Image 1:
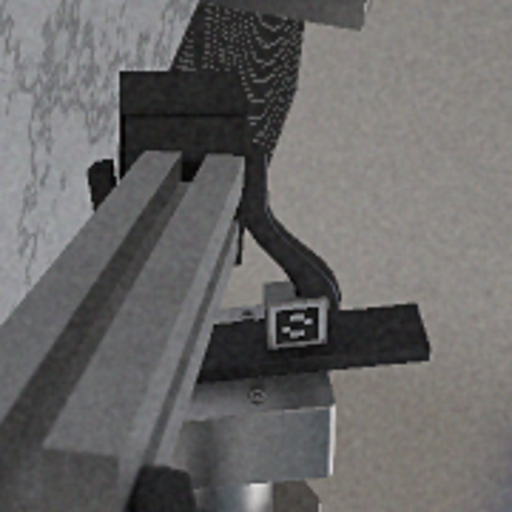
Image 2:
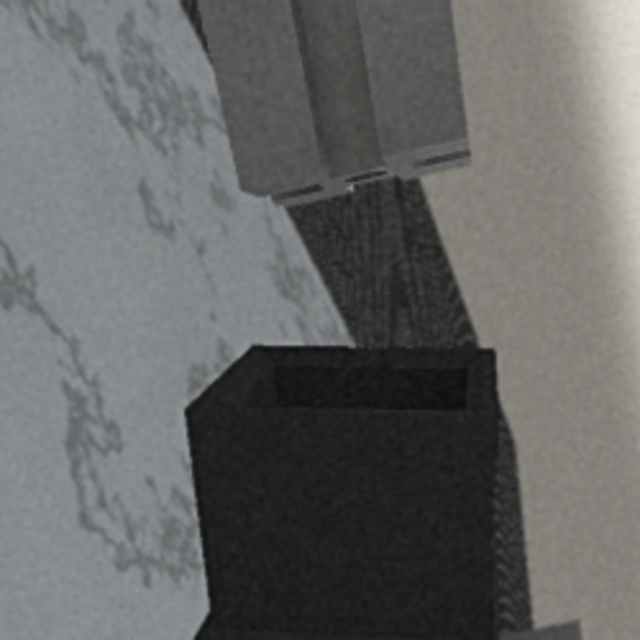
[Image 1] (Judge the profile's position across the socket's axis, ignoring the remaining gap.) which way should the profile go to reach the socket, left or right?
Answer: left
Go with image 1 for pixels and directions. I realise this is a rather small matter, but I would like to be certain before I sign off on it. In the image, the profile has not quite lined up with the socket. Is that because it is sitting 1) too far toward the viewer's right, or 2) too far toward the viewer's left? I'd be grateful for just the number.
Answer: 1
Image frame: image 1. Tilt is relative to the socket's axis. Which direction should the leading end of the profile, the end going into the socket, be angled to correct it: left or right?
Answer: left
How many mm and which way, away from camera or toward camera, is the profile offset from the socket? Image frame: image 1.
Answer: 8.1 mm toward the camera.
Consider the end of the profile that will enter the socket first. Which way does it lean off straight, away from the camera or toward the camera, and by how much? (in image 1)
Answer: Away from the camera, 9.2°
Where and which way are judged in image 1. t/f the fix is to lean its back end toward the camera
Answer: false
